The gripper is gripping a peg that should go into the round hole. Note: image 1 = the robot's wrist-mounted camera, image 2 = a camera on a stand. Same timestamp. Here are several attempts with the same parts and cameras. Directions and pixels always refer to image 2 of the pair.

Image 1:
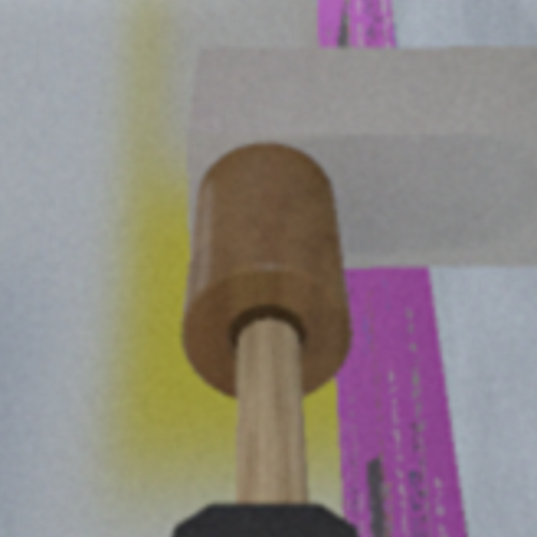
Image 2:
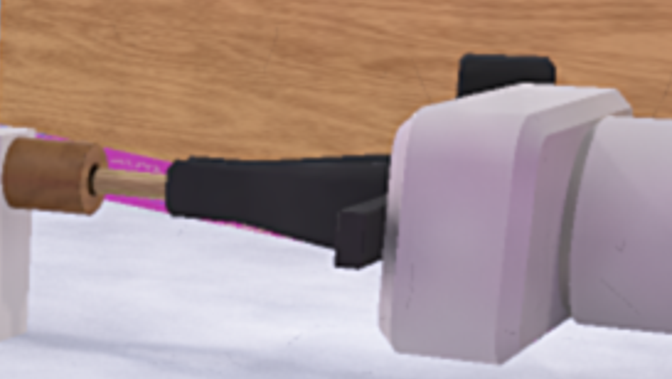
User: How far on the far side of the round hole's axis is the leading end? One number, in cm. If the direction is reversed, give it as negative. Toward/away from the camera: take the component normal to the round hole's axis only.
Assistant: 0.03
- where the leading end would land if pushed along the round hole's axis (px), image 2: (95, 180)

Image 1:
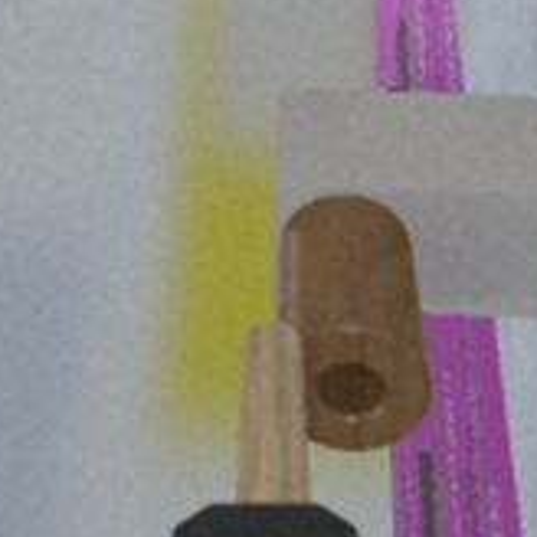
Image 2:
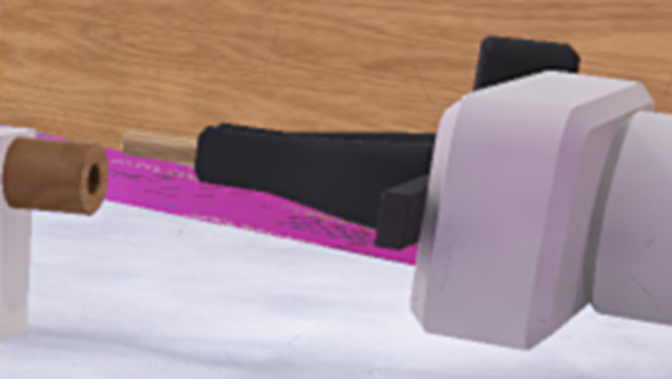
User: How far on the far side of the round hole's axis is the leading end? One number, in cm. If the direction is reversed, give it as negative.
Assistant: 0.90
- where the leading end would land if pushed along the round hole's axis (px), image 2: (113, 141)

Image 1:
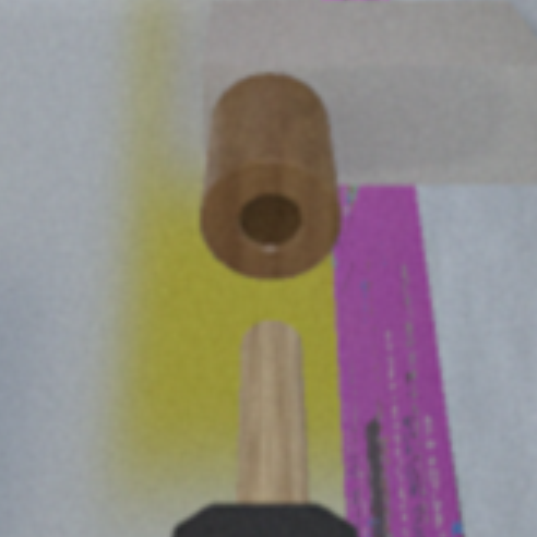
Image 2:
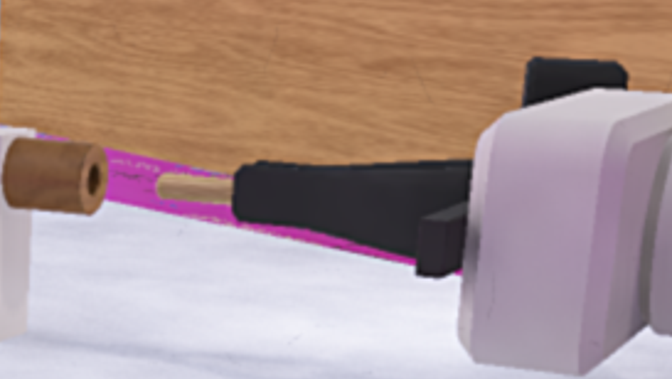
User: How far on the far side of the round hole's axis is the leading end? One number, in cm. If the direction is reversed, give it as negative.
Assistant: -0.01
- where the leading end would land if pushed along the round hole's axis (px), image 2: (94, 179)

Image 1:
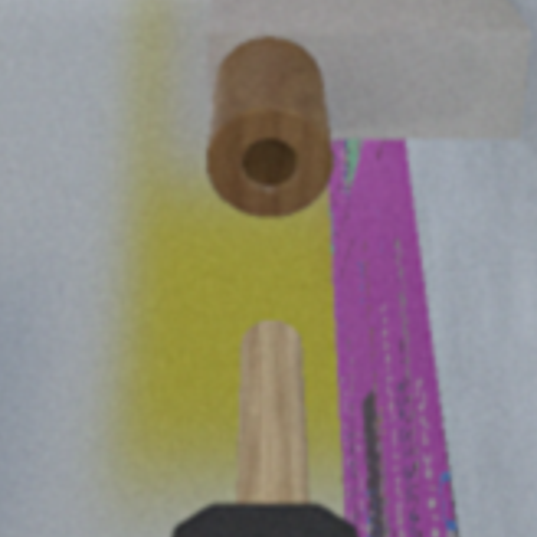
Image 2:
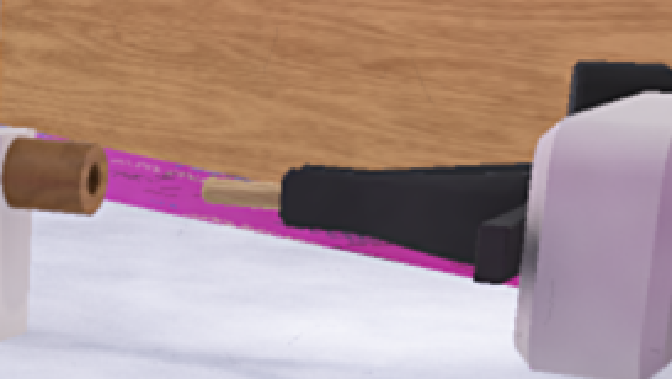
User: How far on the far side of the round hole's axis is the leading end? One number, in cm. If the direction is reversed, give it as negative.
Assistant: 0.00
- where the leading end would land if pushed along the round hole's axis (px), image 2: (94, 179)
